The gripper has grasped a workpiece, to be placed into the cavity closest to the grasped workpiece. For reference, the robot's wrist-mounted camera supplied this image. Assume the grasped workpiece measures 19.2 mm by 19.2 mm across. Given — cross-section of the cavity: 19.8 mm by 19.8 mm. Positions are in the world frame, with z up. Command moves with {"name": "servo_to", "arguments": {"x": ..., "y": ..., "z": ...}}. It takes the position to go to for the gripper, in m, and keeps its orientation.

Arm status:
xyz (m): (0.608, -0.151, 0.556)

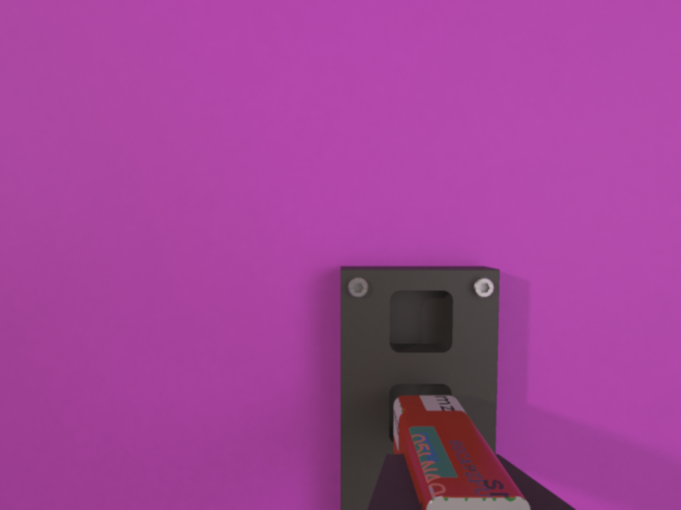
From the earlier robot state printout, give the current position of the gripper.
(0.608, -0.151, 0.556)
